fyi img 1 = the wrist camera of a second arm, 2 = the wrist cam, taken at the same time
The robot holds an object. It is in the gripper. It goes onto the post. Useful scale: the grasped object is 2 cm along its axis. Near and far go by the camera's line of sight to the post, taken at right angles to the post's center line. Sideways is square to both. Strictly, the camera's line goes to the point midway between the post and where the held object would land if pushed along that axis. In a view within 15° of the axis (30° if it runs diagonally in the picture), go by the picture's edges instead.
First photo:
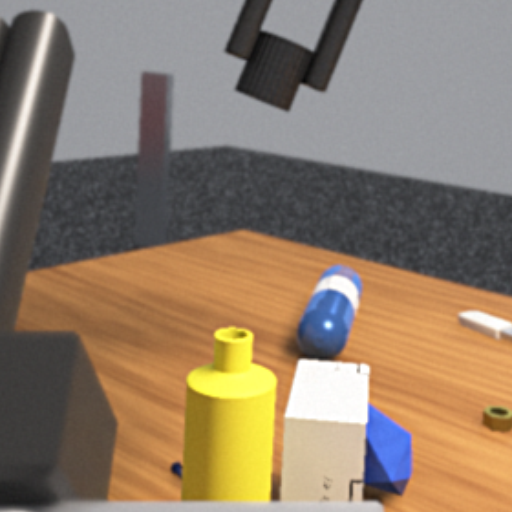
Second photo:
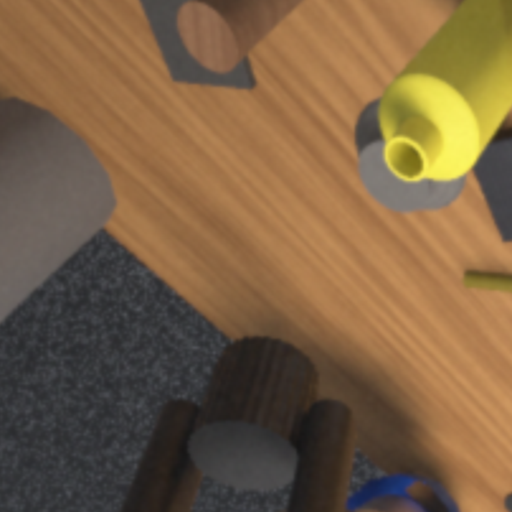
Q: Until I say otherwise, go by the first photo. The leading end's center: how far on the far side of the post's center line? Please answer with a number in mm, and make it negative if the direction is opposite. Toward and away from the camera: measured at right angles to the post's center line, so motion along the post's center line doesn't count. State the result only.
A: 0.6
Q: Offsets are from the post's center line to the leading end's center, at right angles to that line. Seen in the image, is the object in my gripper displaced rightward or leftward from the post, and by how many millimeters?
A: Rightward, 5.0 mm
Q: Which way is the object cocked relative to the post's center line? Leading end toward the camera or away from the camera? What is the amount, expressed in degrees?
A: 6 degrees toward
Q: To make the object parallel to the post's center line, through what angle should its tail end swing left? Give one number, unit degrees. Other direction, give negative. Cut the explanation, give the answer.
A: 20
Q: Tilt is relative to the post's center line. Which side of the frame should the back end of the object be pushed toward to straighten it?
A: Left
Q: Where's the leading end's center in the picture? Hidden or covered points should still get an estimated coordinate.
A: x=261, y=101
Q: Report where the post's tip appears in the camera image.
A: x=233, y=334
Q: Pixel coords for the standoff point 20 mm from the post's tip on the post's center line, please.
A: x=236, y=269
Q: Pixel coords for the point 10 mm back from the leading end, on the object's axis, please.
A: x=274, y=70
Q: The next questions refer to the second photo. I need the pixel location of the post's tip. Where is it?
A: x=405, y=159
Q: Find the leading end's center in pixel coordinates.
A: x=269, y=373
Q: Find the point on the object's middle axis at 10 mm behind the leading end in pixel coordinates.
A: x=257, y=414
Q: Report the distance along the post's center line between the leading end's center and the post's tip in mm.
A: 71.2 mm
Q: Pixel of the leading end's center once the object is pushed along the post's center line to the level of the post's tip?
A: x=424, y=162
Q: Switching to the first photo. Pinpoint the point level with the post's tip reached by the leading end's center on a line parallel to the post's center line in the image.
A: x=249, y=334
